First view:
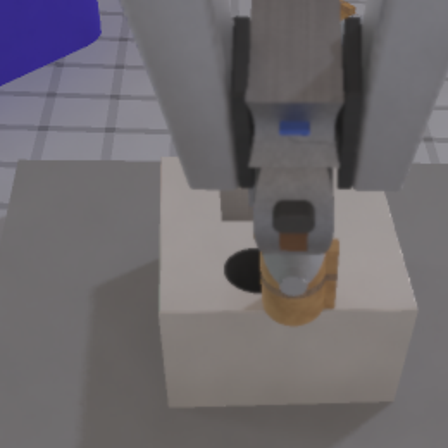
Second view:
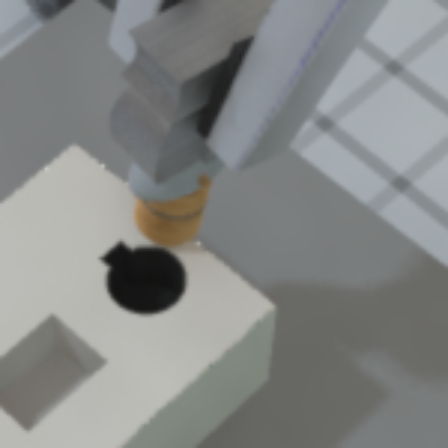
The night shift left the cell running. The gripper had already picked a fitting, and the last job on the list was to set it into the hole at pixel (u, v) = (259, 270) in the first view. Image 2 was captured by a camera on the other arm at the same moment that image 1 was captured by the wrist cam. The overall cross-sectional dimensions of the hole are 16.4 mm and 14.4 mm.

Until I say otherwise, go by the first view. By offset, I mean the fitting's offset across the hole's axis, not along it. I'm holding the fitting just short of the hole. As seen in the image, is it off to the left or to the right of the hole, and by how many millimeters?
To the right, 7 mm

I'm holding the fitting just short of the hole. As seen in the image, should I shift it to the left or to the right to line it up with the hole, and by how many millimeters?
To the left, 7 mm

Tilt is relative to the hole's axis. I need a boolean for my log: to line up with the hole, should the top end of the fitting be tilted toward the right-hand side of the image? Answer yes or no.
yes

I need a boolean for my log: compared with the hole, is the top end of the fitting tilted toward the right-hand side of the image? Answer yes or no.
no

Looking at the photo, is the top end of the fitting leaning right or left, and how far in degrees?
Left, 3°

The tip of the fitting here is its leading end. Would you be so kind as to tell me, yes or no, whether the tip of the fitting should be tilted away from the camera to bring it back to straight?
No

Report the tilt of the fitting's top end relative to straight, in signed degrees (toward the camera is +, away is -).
+8°

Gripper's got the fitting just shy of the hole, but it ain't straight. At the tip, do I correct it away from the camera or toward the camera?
Toward

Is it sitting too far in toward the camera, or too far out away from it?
Too far in toward the camera

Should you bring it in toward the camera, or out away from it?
Out away from it

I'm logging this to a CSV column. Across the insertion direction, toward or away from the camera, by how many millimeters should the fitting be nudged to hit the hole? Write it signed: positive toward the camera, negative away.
-11

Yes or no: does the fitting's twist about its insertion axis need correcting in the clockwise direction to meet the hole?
No
